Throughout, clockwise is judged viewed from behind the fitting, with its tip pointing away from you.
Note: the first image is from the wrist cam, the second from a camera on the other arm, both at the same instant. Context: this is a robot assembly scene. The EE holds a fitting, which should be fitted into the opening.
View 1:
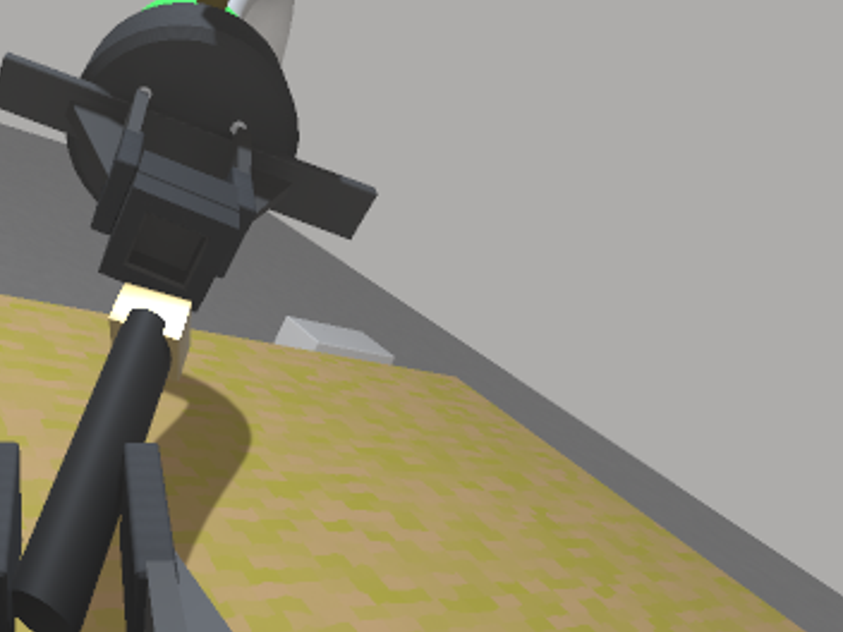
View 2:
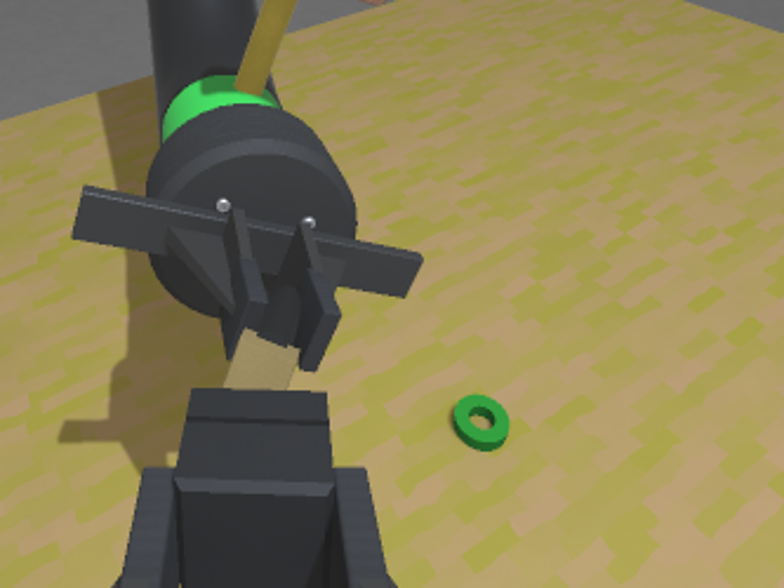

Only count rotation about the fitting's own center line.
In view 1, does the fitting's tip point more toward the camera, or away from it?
away
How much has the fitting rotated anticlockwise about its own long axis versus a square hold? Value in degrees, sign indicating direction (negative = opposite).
6
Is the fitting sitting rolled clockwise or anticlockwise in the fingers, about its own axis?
anticlockwise
